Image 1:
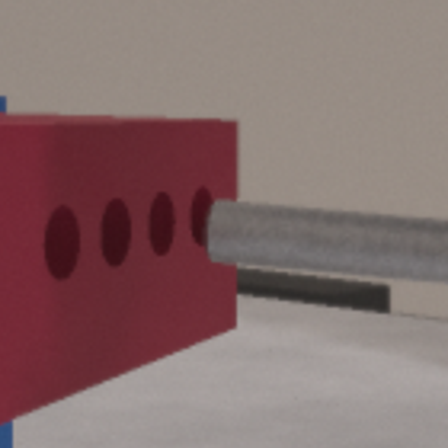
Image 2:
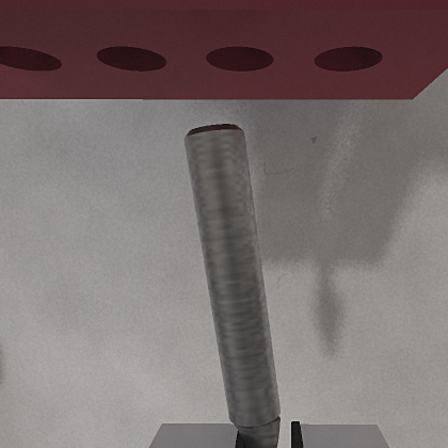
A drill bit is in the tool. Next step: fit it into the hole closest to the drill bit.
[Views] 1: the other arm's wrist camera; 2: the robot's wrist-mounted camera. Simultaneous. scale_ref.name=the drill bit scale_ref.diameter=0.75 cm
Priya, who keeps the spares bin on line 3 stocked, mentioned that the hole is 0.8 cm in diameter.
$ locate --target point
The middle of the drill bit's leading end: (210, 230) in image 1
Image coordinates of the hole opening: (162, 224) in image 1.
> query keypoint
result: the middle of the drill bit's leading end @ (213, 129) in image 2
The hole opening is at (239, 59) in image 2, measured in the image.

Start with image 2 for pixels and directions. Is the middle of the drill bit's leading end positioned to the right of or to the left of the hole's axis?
left
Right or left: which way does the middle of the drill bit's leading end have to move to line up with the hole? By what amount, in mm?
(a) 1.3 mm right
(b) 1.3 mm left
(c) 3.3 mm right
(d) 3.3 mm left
c
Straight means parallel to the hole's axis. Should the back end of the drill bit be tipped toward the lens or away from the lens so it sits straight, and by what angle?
Toward the lens, 2°
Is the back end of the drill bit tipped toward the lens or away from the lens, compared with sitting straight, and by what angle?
Away from the lens, 2°
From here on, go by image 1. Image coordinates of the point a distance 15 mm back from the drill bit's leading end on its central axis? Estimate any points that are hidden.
(333, 241)
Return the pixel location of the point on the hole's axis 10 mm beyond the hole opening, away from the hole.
(237, 228)
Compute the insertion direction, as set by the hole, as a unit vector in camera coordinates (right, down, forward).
[-0.96, -0.07, 0.28]
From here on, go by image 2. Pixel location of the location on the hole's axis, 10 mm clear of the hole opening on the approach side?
(240, 148)
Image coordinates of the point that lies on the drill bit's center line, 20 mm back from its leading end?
(236, 288)
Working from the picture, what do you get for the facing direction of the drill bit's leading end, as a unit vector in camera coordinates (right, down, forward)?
[-0.13, -0.96, -0.25]
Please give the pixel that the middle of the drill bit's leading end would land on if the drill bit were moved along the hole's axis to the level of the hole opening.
(211, 60)
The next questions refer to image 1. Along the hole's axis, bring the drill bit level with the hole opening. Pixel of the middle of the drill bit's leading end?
(150, 227)
